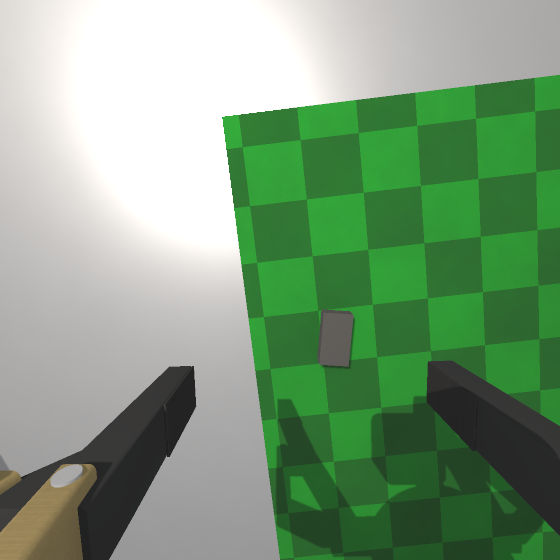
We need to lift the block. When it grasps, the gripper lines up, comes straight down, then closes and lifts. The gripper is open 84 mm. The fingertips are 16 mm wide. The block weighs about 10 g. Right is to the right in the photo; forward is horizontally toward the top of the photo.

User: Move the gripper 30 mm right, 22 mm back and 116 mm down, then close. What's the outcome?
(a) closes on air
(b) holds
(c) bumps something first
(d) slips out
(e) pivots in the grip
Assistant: a
